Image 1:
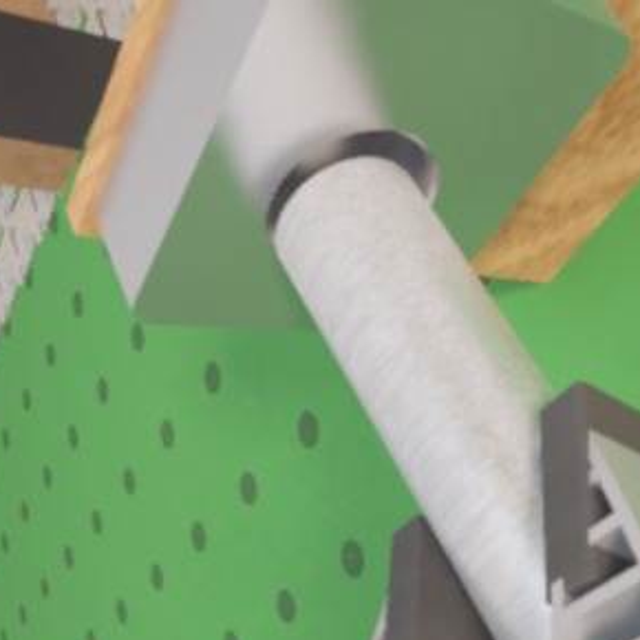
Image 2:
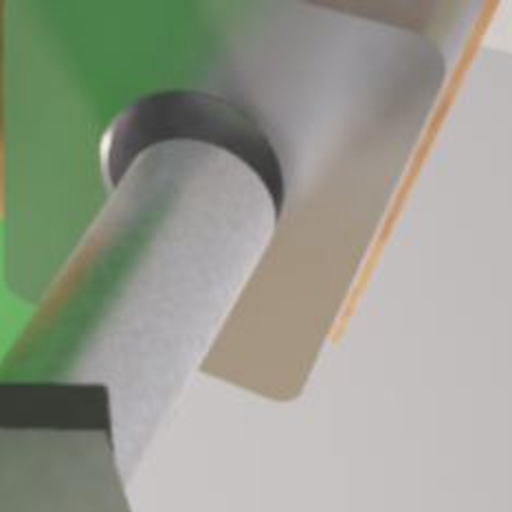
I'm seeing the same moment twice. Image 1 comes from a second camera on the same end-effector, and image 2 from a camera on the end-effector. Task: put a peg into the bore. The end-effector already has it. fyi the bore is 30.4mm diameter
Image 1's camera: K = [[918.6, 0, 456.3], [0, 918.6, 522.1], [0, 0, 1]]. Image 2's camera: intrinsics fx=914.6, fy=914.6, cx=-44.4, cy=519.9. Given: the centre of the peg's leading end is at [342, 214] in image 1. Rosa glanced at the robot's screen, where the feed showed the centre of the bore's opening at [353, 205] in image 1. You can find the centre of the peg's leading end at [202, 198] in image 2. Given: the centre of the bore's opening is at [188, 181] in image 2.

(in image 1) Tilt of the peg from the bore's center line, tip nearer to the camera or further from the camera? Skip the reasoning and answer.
further
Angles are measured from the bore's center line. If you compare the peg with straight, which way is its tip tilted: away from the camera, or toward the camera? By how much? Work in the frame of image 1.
Away from the camera, 3 degrees
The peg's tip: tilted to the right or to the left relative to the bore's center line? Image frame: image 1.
left
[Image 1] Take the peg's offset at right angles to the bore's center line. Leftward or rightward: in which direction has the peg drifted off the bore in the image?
Leftward
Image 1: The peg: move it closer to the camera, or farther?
Farther
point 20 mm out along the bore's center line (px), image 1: [400, 295]
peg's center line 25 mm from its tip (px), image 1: [408, 321]
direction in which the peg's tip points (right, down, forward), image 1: [-0.47, -0.80, 0.37]
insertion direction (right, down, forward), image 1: [-0.42, -0.85, 0.32]
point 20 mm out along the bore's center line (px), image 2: [136, 257]
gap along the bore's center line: 2.7 mm
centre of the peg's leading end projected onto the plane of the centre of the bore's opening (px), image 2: [209, 188]
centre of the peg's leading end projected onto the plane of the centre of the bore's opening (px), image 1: [336, 202]
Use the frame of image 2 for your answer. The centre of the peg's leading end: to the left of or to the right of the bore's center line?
right
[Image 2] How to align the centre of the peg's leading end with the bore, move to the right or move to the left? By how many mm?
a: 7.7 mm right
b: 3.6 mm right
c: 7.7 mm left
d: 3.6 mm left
d
